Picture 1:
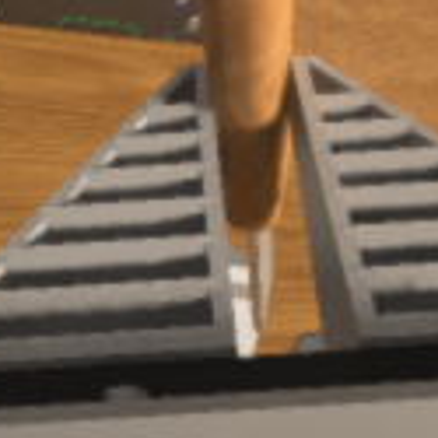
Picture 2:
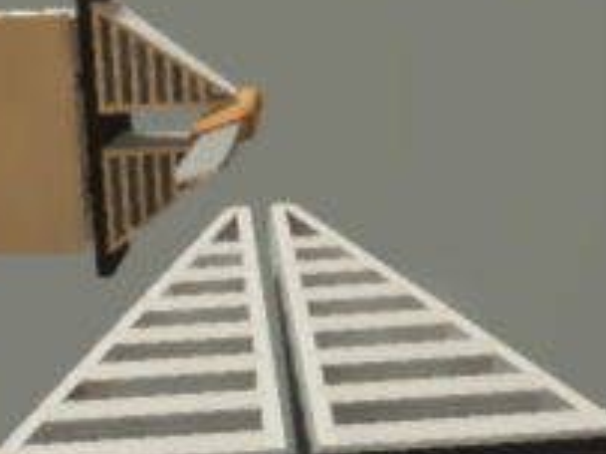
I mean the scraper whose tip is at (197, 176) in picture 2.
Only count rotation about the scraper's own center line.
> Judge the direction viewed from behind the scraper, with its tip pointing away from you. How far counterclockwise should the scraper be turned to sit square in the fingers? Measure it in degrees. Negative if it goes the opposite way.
17
